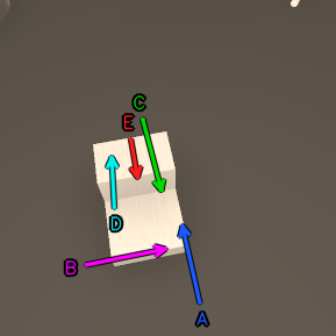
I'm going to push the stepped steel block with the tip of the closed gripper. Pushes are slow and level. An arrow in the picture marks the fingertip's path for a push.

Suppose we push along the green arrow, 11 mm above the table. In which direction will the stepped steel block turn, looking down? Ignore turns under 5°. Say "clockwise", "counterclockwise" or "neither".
clockwise
